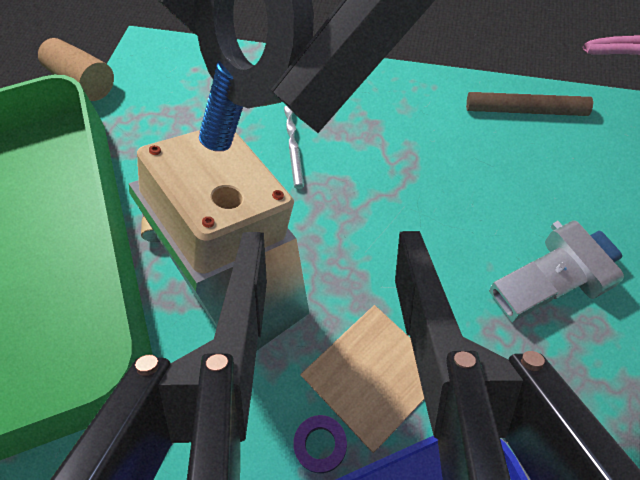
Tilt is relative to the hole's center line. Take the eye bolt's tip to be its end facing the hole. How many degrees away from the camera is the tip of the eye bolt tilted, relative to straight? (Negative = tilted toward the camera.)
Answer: -2.0°

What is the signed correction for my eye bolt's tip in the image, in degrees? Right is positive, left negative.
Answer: 8.3°

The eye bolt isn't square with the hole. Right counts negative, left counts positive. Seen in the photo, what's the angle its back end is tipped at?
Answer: -8.3°

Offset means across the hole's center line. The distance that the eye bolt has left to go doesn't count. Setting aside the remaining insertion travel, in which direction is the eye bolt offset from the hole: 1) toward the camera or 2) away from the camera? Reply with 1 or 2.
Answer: 1

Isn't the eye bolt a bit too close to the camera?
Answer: Yes

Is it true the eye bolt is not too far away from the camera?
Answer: Yes

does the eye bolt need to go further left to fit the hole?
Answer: no
